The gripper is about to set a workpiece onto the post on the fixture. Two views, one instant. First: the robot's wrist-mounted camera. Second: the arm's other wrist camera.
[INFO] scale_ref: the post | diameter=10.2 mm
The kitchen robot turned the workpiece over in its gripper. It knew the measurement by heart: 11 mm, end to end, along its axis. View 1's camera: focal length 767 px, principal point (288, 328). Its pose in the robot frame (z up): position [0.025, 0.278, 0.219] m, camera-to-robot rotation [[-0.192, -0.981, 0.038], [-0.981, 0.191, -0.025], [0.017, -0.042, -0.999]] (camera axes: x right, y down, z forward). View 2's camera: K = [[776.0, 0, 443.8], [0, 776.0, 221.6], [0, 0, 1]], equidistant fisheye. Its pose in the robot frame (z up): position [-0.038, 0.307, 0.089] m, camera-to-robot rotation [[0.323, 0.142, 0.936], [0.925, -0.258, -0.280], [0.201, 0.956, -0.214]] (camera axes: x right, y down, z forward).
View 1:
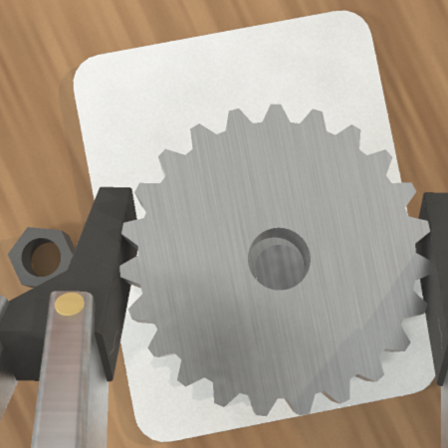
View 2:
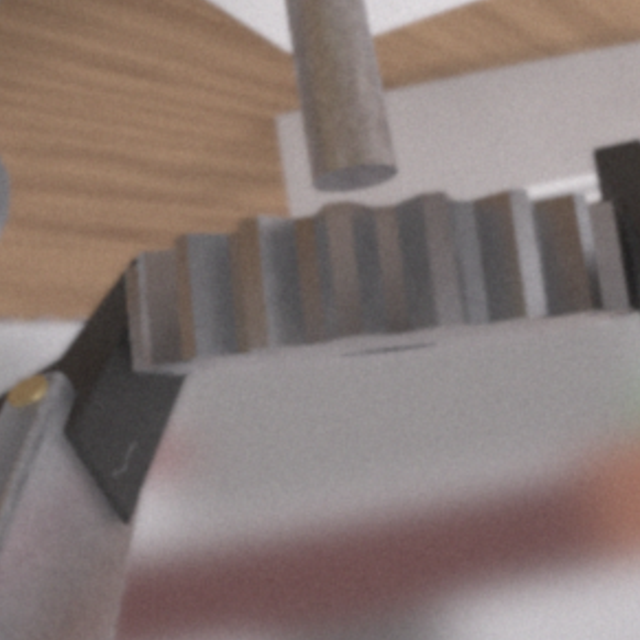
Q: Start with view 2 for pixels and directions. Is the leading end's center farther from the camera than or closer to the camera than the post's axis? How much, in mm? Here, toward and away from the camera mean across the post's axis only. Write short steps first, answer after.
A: Leading end at (376, 257), post at (355, 178)
Gap along the axis ≈ 9.8 mm
Pushed straight on, it lands at (361, 175)
Its miss has a component of 2.0 px closer to the camera
Scale that way ≈ 2.48 px/mm
Offset = 2.0 / 2.48 = 0.8 mm
Answer: closer, 0.8 mm
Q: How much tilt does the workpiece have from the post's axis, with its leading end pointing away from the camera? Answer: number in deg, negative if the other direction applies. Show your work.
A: If it were straight, the workpiece would be seen about 79° from end-on
It's seen about 80° from end-on
Its tail end leans 80 - 79 = 1° farther from the camera, so its leading end points closer to the camera
Answer: -1
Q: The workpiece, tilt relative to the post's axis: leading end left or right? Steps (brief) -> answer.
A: Leading end at (376, 257)
10 mm back along its center line: (387, 344)
If it were straight, that would be at (393, 343)
The difference has a component of 6.4 px left
At about 8.96 px/mm, that's 6.4 / 8.96 = 0.7 mm
Its tail end leans asin(0.7 / 10) = 4° that way, so its leading end points right
Answer: right
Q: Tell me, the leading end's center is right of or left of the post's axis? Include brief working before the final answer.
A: Leading end at (376, 257), post at (355, 178)
Gap along the axis ≈ 9.8 mm
Pushed straight on, it lands at (361, 175)
Its miss has a component of 6.4 px right
Scale that way ≈ 8.55 px/mm
Offset = 6.4 / 8.55 = 0.7 mm
Answer: right
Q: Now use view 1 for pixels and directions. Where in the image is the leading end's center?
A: (274, 266)
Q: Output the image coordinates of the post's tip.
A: (279, 269)
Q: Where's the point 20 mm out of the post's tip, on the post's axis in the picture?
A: (279, 256)
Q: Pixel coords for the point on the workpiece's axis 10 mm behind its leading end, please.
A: (279, 259)
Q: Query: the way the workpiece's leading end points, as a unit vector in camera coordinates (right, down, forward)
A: [-0.09, 0.05, 0.99]
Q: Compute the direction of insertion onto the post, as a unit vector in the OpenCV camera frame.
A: [-0.02, 0.04, 1.00]
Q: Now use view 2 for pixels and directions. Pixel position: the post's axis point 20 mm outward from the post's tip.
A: (387, 347)
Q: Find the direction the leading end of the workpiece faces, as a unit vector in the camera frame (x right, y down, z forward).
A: [-0.13, -0.97, 0.20]
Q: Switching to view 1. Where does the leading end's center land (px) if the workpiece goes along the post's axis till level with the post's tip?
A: (275, 272)
